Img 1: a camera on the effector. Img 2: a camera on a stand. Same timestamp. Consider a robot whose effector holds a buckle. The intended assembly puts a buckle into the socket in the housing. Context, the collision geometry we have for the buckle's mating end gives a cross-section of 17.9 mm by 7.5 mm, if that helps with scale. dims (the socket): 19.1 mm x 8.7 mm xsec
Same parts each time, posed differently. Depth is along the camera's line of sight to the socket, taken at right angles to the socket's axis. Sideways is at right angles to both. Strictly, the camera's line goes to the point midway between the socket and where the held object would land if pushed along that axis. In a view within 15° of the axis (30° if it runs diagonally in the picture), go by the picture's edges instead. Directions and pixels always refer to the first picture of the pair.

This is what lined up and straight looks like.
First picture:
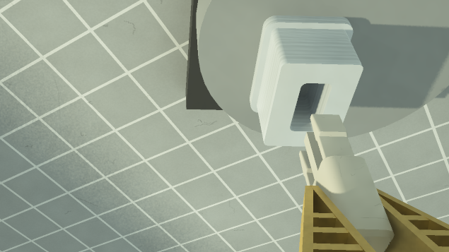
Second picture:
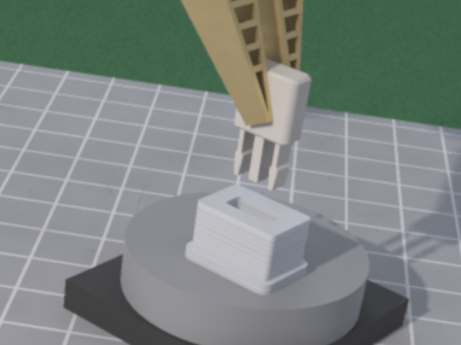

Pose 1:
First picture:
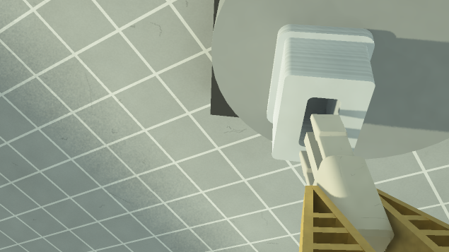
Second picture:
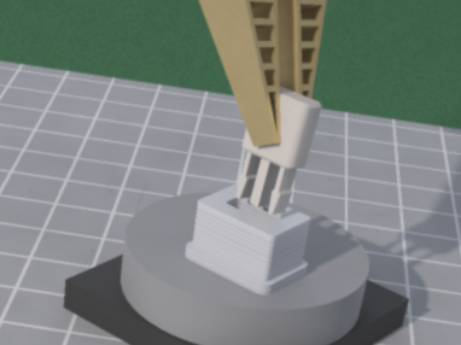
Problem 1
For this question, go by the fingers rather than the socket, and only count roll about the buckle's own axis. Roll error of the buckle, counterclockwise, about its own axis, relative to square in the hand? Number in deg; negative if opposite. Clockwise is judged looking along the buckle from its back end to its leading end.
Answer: 0.0
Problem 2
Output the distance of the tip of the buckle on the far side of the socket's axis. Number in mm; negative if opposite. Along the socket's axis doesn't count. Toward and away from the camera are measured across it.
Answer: 2.0
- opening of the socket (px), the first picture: (318, 124)
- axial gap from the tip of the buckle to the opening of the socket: 2.5 mm

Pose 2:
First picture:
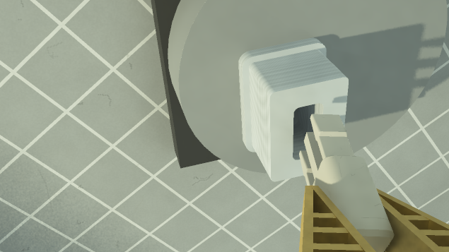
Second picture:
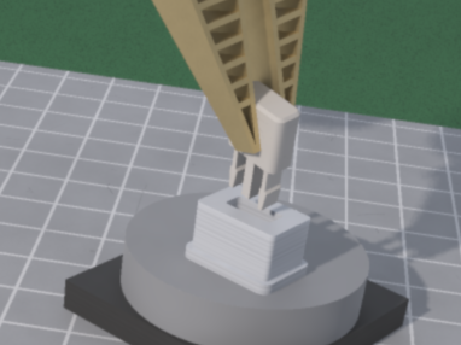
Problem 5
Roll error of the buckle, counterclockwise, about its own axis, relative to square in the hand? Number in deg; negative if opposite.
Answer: 0.0
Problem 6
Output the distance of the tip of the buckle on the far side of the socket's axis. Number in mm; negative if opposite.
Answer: -1.4
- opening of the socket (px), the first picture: (307, 132)
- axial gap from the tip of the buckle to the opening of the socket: 4.7 mm

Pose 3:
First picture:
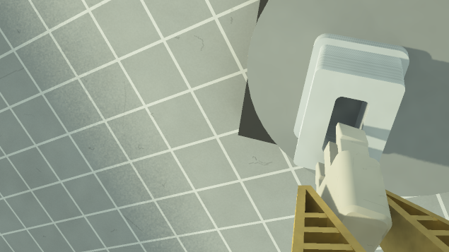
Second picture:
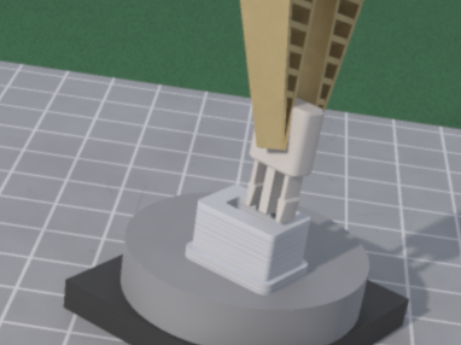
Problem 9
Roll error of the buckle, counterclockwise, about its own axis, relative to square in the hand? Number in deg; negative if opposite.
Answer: -11.5
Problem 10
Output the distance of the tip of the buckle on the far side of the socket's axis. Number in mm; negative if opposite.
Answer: 6.1
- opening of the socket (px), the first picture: (344, 128)
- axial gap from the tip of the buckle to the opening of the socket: 1.4 mm

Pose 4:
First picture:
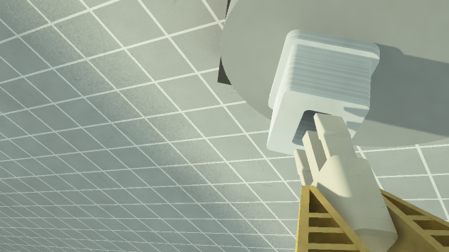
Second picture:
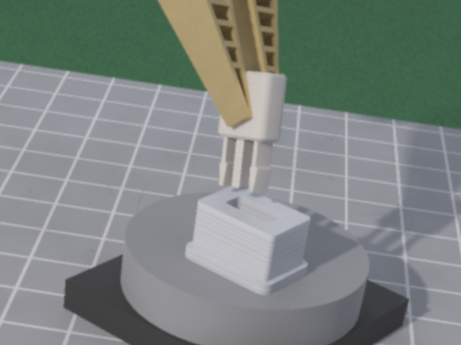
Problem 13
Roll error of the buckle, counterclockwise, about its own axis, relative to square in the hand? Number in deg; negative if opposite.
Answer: -9.8
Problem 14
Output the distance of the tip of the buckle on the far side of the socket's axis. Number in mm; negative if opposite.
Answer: -5.9
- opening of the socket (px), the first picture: (312, 130)
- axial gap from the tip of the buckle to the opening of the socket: 5.5 mm

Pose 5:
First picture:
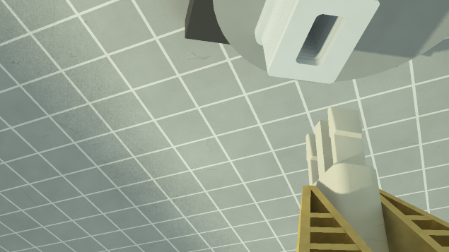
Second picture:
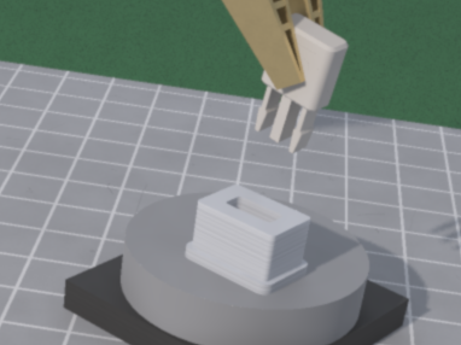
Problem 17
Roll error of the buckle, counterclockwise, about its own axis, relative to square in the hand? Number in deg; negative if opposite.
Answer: -7.2
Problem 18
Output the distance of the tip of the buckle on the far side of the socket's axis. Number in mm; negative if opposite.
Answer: 4.6
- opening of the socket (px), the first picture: (319, 41)
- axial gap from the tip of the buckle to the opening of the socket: 27.8 mm
